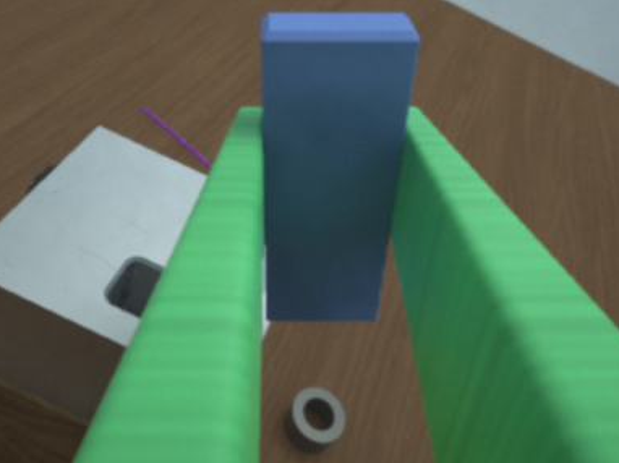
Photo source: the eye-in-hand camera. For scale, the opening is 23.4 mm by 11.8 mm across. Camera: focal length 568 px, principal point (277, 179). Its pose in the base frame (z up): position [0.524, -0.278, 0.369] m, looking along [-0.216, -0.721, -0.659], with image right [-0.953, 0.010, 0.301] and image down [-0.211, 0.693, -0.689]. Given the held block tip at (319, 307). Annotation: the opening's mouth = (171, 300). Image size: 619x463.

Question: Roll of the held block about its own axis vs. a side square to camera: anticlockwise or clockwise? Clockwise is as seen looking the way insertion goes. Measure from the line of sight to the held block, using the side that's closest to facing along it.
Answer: Anticlockwise
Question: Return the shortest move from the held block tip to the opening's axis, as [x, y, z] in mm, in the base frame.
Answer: [26.3, -5.5, 0.0]
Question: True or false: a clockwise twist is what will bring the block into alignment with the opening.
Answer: True
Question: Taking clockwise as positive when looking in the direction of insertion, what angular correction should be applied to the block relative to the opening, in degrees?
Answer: 17°
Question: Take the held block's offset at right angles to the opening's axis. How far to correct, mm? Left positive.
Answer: 26.6 mm
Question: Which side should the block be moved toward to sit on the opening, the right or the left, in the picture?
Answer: left
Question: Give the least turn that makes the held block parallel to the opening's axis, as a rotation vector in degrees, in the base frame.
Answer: [-8, -17, 0]
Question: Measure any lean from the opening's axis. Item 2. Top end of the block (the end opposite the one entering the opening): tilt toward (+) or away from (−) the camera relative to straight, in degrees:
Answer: -2°
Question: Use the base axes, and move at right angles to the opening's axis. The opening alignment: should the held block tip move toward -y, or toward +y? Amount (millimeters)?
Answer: 5.5 mm -y
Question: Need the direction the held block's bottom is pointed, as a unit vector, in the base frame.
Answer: [-0.30, 0.14, -0.94]
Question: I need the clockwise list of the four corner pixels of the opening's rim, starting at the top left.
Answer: (133, 255), (234, 303), (212, 349), (103, 297)
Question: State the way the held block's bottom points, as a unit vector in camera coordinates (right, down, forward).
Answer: [0.00, 0.81, 0.58]
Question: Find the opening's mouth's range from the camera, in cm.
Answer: 11.9 cm
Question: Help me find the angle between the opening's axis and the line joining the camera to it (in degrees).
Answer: 34
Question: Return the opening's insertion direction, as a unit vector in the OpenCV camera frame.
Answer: [-0.30, 0.69, 0.66]
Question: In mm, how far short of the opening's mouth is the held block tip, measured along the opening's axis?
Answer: 14.1 mm
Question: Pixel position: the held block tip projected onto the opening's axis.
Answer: (184, 258)
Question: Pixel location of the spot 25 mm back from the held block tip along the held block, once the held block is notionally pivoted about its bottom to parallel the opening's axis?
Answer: (375, 222)
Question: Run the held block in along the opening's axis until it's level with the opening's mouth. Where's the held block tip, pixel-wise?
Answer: (295, 344)
